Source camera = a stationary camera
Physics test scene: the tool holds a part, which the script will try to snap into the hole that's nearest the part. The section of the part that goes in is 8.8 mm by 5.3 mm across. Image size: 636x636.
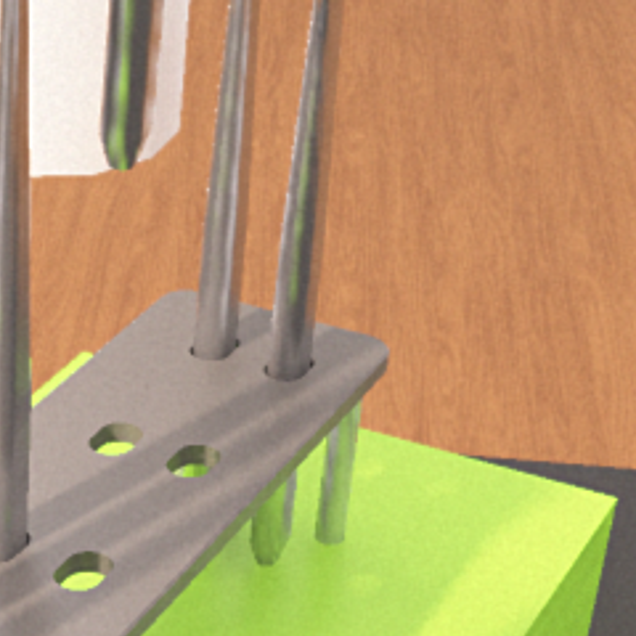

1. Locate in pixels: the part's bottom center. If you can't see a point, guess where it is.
(123, 161)
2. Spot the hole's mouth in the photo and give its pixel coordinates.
(83, 570)
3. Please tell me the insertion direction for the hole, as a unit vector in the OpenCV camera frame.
[-0.01, 0.80, 0.59]
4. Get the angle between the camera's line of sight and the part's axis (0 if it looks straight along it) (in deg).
67°
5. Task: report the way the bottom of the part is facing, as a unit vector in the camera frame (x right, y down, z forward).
[-0.04, 0.79, 0.61]
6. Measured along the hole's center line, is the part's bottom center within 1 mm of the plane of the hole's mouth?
no
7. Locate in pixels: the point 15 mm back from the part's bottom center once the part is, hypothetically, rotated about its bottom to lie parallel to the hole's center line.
(130, 35)
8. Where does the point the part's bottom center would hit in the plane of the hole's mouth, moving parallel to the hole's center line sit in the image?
(99, 575)
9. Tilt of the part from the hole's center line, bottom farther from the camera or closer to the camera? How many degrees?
farther, 1°
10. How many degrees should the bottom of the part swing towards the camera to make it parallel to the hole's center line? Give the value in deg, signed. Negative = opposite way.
1
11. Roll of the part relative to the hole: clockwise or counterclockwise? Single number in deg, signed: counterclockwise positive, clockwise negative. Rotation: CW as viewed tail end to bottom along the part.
10
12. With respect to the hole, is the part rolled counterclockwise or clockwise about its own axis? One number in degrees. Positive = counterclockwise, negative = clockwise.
10
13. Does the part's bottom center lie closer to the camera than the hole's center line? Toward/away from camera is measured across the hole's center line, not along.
yes
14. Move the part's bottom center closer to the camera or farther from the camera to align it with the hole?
farther
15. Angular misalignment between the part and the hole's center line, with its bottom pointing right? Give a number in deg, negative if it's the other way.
-2
